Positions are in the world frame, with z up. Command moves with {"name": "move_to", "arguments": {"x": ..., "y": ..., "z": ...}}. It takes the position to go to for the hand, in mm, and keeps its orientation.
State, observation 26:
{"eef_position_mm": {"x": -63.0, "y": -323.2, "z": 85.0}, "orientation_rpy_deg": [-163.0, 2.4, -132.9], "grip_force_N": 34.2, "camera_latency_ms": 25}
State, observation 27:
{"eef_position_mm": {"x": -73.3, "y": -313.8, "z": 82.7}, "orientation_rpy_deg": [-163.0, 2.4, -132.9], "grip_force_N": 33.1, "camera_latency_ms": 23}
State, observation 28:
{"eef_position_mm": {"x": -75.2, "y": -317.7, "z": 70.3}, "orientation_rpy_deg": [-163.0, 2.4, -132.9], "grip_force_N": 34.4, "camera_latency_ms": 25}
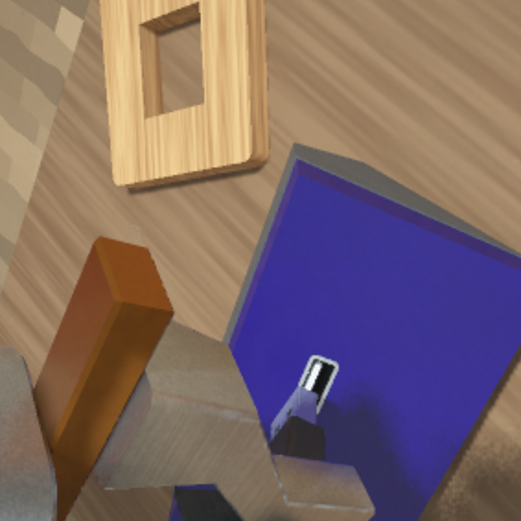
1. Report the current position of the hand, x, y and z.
{"x": -75.2, "y": -317.7, "z": 70.3}
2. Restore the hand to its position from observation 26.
{"name": "move_to", "arguments": {"x": -63.0, "y": -323.2, "z": 85.0}}
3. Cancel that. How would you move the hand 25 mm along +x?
{"name": "move_to", "arguments": {"x": -50.2, "y": -317.7, "z": 70.3}}
